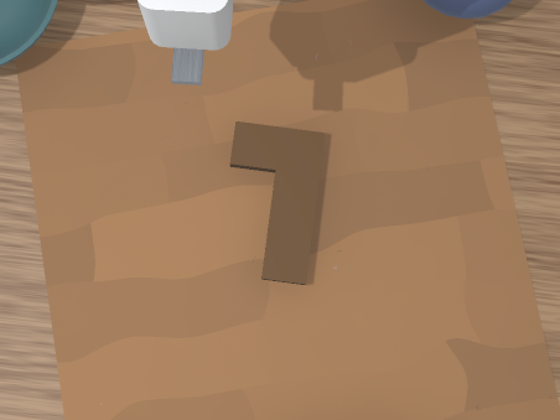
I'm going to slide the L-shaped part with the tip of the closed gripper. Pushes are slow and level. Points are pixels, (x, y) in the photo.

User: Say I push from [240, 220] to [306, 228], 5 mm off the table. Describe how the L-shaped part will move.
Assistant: It slides, and turns counterclockwise by about 35° (seen from above).
